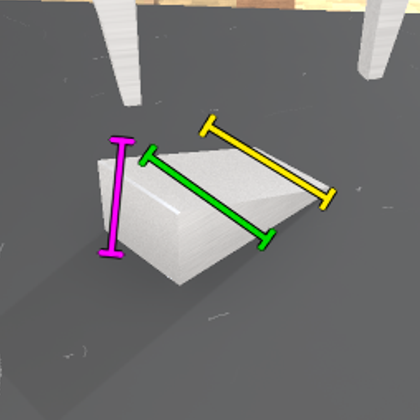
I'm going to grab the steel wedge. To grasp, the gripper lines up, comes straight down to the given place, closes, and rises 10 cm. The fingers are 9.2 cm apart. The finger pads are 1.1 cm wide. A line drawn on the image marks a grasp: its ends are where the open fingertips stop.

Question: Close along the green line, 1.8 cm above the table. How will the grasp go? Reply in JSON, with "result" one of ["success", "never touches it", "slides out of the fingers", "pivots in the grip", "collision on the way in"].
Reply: {"result": "success"}
